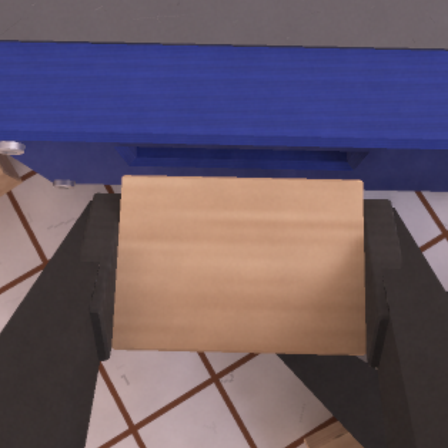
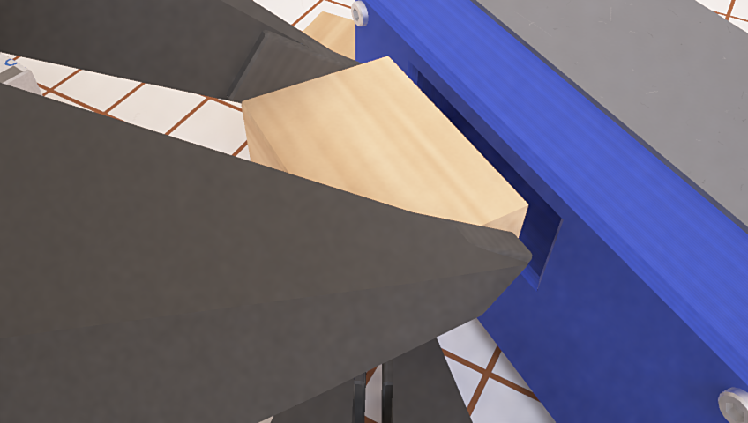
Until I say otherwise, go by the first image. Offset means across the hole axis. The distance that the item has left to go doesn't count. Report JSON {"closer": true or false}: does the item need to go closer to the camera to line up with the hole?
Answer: {"closer": false}
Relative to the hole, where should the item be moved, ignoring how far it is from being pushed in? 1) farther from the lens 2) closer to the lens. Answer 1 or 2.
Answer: 1
